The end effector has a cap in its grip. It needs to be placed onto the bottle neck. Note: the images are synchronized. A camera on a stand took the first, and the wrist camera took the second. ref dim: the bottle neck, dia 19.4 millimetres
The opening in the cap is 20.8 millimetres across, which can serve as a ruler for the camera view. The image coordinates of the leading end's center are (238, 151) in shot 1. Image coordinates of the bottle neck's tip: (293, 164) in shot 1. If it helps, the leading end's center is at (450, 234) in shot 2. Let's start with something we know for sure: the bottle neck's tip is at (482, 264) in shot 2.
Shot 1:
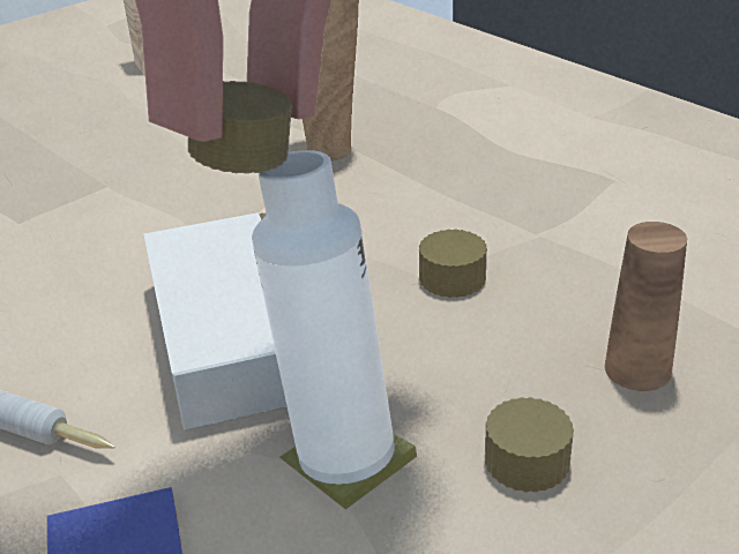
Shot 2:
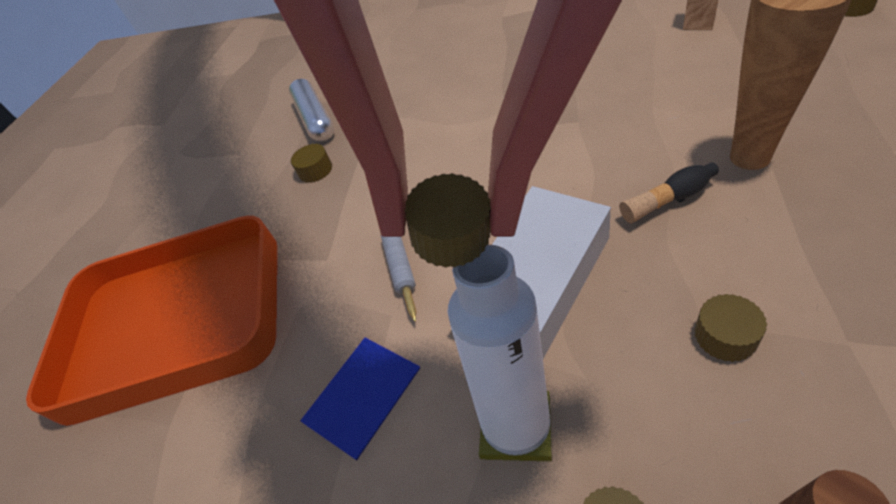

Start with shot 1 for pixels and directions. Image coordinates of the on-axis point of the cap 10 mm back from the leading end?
(240, 115)
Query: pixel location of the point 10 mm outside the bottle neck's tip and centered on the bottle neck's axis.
(287, 128)
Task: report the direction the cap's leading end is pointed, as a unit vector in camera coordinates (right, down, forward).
[-0.12, 0.85, 0.52]
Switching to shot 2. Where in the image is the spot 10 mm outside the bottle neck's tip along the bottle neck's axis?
(477, 240)
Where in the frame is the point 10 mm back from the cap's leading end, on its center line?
(448, 214)
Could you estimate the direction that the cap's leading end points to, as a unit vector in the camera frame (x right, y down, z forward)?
[0.06, 0.57, 0.82]
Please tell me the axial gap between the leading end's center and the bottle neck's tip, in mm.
5.7 mm
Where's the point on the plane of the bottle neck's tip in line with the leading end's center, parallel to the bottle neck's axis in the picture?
(453, 247)
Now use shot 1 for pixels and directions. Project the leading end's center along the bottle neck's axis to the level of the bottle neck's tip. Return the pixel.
(242, 171)
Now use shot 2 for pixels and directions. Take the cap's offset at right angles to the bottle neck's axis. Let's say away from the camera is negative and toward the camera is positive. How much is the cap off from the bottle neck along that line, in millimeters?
-11.2 mm
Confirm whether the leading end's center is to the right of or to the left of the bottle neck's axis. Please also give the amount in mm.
Left, 7.8 mm
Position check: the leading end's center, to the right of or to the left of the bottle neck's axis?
Left
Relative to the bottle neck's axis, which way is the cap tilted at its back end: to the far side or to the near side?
Near side
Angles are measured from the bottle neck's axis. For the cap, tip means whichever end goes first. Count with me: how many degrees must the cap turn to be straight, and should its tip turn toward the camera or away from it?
13.4 degrees, toward the camera.
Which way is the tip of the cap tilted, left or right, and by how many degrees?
Left, 5.7 degrees
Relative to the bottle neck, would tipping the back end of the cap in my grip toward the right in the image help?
No
